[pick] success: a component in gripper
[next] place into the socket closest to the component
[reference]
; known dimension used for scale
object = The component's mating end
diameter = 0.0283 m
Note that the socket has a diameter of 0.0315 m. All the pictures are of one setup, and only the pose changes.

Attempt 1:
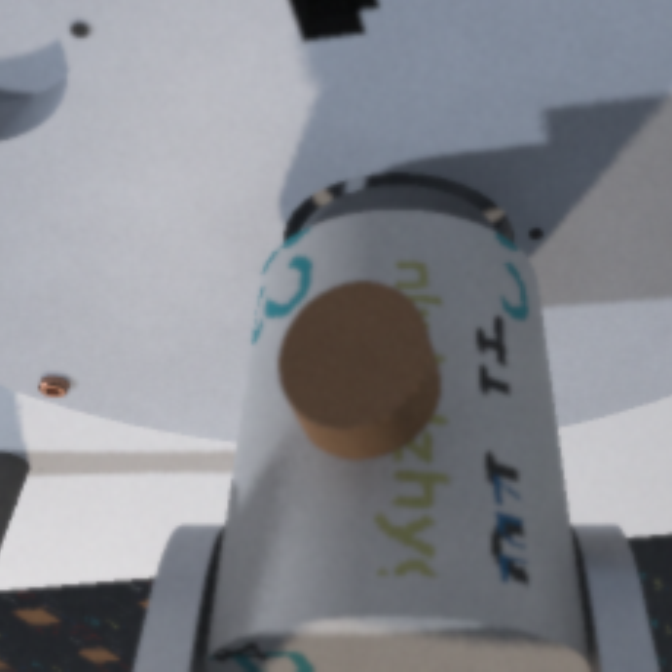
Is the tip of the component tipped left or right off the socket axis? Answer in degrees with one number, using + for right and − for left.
0
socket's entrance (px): (398, 246)
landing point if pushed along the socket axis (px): (398, 246)
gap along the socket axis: 0.0 cm

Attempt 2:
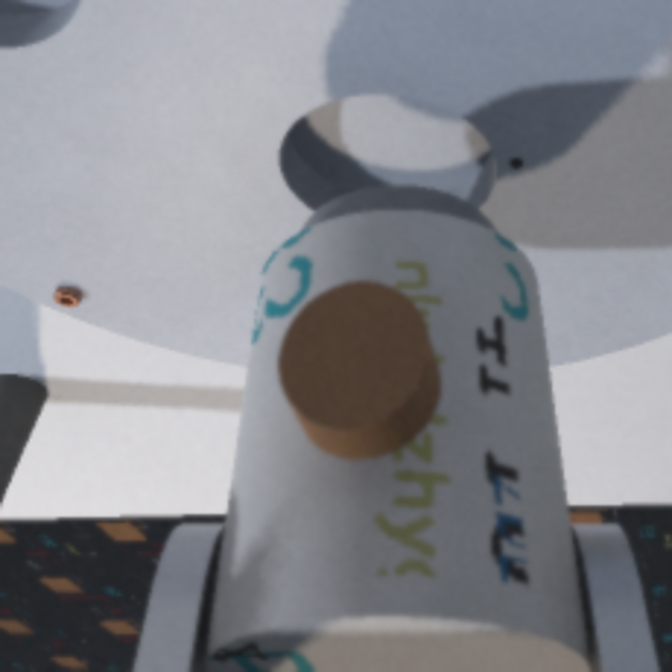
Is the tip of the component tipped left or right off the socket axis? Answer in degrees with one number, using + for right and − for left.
-4
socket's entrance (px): (387, 170)
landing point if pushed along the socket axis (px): (403, 180)
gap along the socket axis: 1.1 cm

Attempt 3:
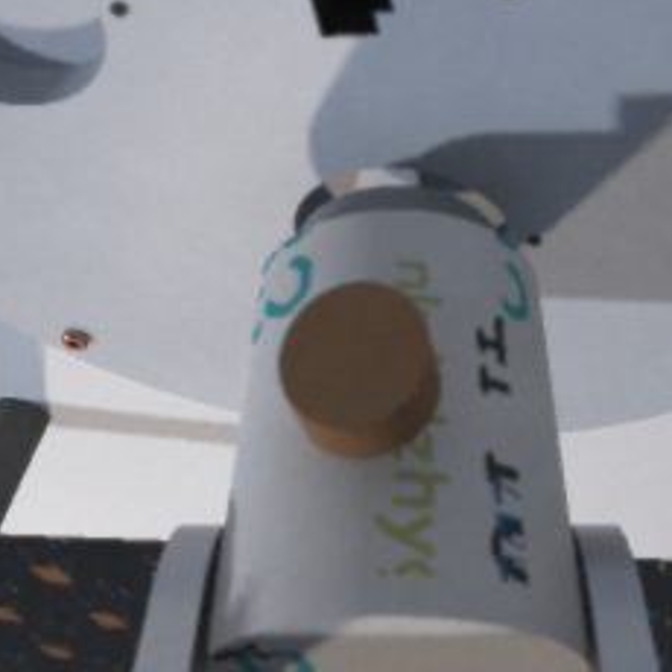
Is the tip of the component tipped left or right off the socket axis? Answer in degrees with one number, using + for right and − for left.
-6
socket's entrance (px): (402, 239)
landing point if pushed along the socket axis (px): (401, 221)
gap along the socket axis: 0.4 cm

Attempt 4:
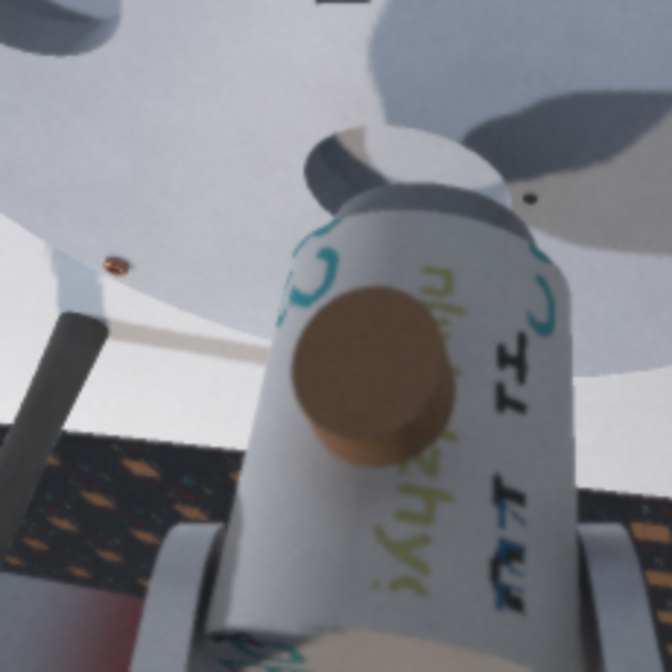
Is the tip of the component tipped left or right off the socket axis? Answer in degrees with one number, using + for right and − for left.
-4
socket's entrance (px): (405, 191)
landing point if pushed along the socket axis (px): (445, 170)
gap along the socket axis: 1.1 cm

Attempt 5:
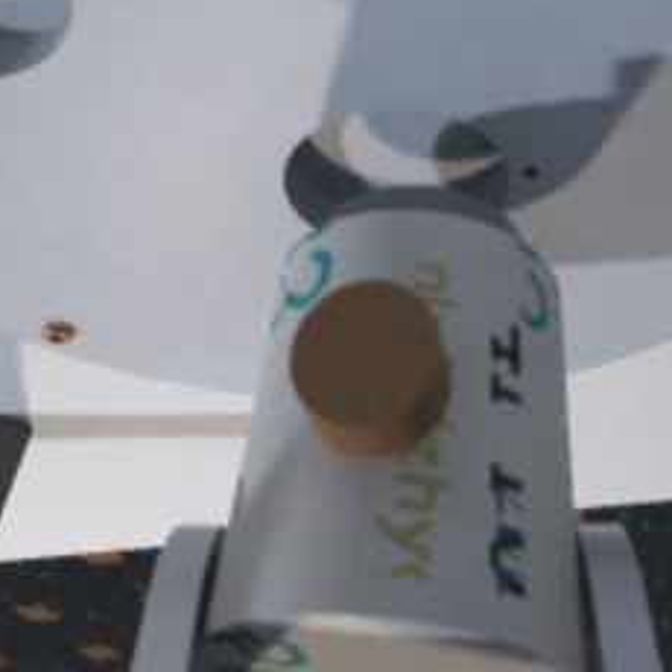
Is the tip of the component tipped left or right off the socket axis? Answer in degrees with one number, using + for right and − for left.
5
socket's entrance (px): (396, 185)
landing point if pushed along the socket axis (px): (422, 204)
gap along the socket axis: 0.7 cm

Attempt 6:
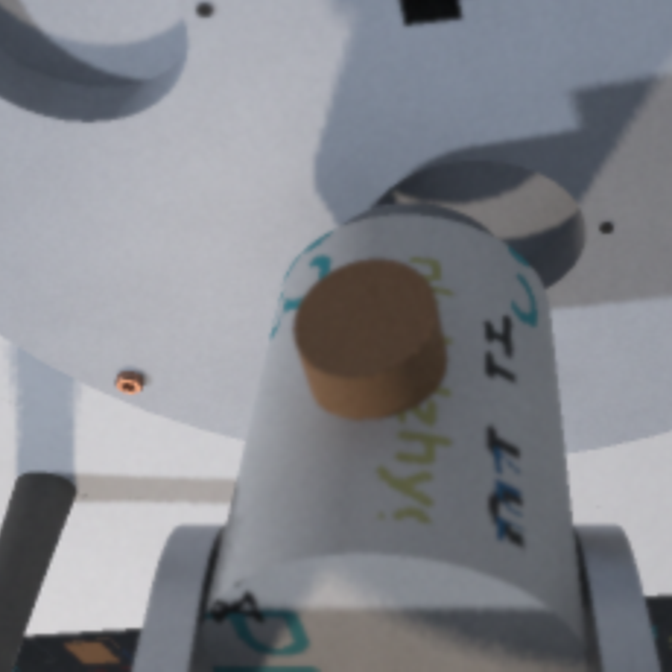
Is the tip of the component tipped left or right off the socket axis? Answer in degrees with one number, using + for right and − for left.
2
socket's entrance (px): (475, 238)
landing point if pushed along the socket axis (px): (416, 244)
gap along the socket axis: 0.5 cm

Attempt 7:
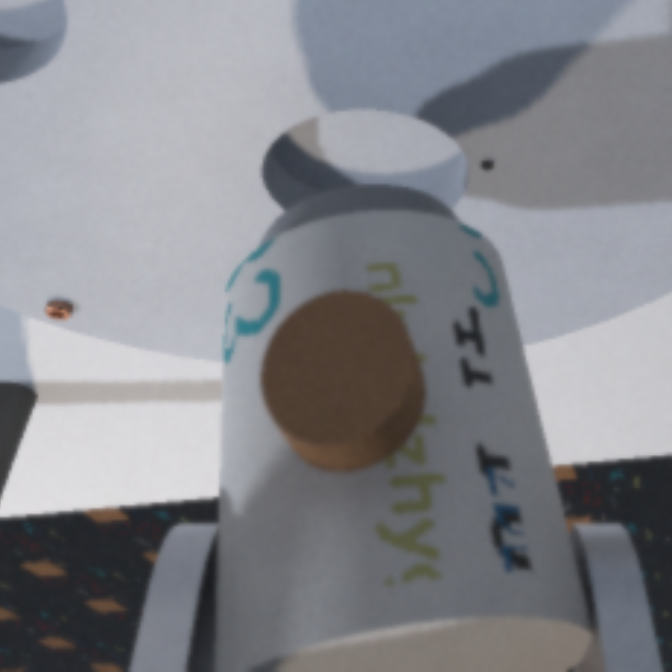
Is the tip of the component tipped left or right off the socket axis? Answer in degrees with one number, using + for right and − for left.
-7
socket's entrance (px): (365, 177)
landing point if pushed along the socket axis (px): (364, 155)
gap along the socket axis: 1.5 cm

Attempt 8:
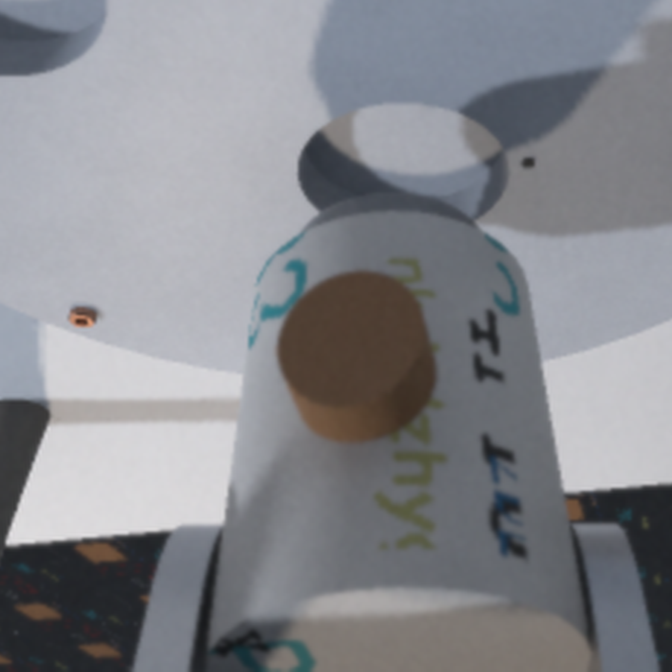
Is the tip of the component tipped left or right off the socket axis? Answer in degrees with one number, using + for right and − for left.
-2
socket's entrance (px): (403, 175)
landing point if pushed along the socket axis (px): (391, 181)
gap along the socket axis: 1.3 cm
